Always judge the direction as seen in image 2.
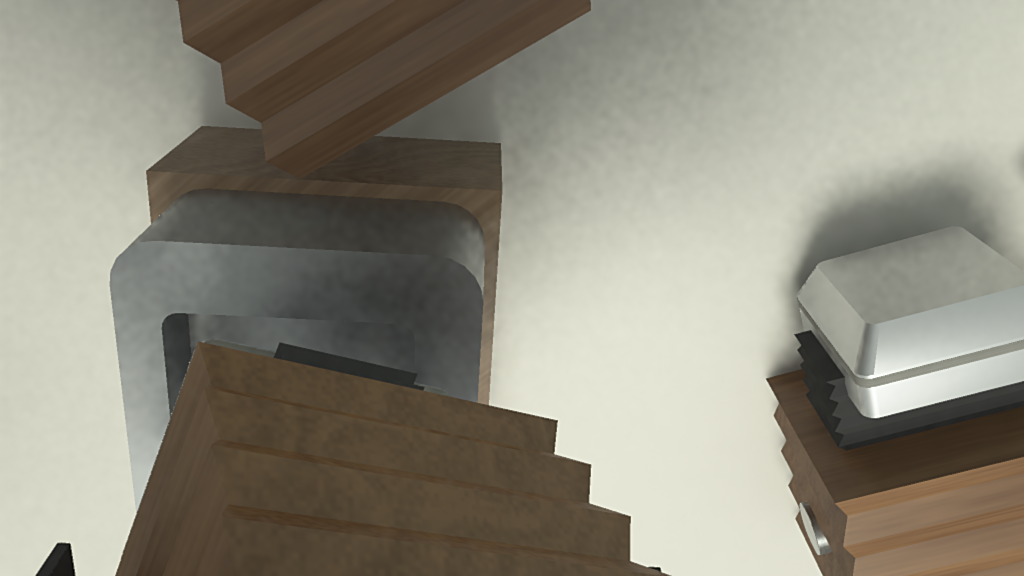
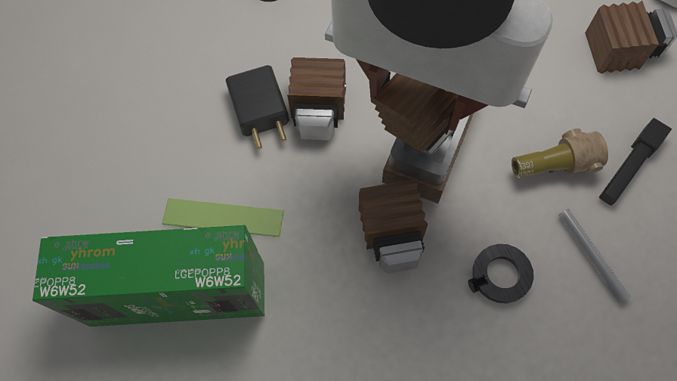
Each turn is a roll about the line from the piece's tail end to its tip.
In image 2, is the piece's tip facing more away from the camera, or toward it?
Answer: Away
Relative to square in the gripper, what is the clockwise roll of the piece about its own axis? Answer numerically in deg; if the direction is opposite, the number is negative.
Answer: +21
